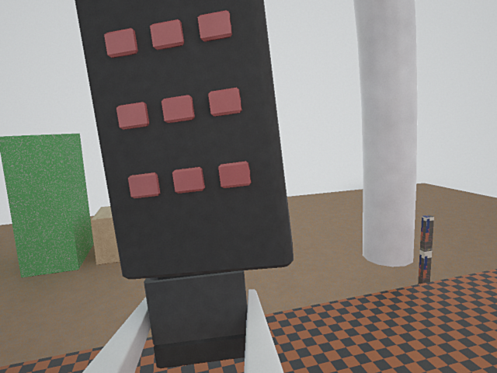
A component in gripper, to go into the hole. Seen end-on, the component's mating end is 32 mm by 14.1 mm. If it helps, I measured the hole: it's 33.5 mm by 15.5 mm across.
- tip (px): (212, 260)
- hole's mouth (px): (196, 266)
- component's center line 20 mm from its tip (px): (198, 160)
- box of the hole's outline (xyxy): [148, 254, 239, 281]
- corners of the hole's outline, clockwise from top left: (156, 263), (238, 254), (239, 270), (148, 281)
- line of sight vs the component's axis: 71°
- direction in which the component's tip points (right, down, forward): [0.13, 0.99, 0.10]
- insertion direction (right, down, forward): [0.08, 0.98, 0.17]
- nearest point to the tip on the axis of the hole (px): (188, 200)

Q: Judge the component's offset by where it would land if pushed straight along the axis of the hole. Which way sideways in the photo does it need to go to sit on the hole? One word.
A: left

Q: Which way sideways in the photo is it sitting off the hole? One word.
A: right

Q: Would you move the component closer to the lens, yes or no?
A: No

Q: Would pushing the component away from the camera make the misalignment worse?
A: No

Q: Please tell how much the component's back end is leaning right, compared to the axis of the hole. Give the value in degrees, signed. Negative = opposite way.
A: -2

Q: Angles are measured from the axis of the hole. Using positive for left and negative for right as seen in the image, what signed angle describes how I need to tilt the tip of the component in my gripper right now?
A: 2°

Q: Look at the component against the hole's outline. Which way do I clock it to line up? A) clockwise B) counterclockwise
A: B

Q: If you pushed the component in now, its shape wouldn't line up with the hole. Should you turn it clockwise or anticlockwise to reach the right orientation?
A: Turn it anticlockwise.

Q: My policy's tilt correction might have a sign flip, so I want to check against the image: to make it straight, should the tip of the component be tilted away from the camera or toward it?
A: The tip should be tilted away from the camera.

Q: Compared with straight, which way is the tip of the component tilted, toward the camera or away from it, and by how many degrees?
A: Toward the camera, 5°
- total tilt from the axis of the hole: 5°
